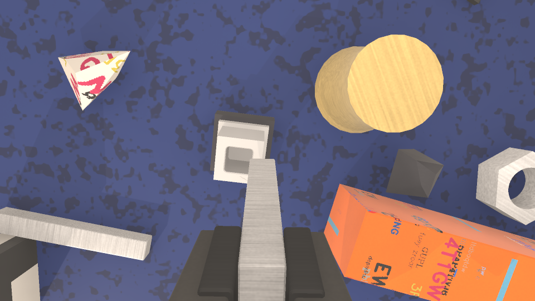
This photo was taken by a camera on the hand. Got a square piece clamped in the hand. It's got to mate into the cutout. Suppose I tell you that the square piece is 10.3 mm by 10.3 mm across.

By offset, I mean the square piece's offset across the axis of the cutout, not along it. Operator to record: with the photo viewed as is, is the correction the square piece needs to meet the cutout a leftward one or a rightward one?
Leftward
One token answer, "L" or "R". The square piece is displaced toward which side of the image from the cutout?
R
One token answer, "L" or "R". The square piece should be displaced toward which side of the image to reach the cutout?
L
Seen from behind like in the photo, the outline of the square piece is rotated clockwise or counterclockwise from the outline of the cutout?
counterclockwise
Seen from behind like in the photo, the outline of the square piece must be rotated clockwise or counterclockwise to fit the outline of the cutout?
clockwise
